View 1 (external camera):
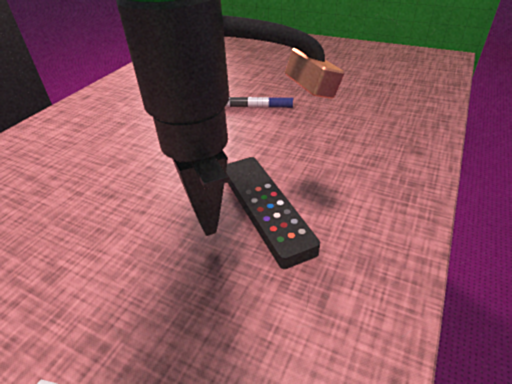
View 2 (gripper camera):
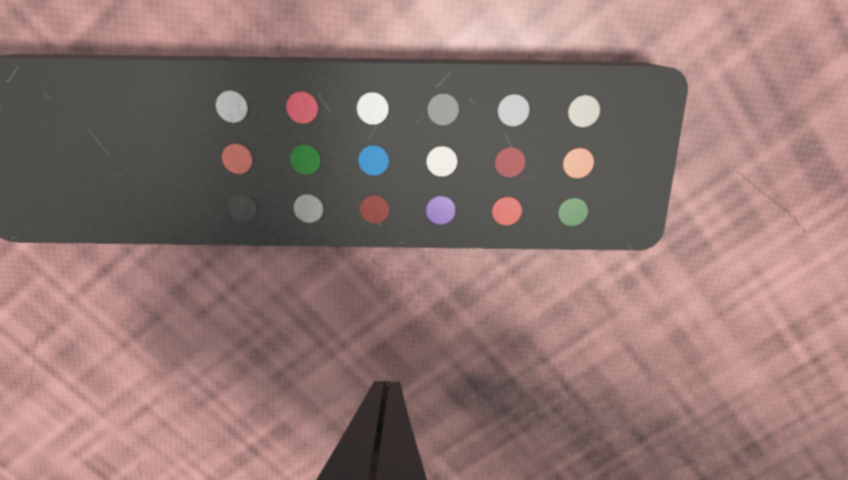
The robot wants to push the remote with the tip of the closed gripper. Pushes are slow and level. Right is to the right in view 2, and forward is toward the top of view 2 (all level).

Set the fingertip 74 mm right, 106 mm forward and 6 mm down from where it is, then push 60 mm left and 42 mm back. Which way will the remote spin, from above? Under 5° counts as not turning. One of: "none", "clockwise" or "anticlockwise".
clockwise
